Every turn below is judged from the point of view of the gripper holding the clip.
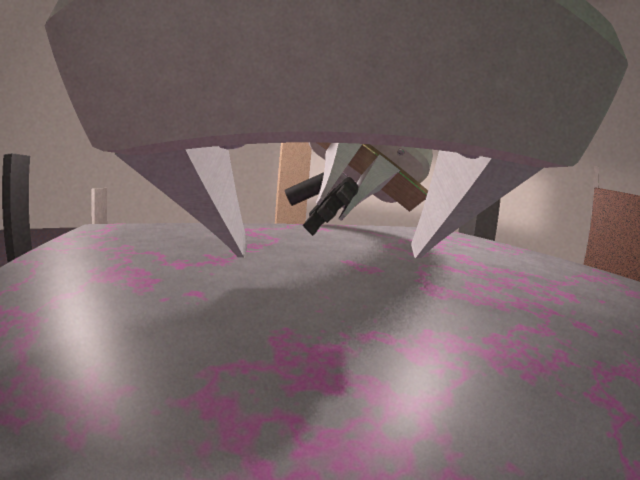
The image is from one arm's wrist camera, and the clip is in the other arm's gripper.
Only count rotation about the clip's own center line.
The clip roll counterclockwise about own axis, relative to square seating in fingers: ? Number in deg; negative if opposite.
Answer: 11.4
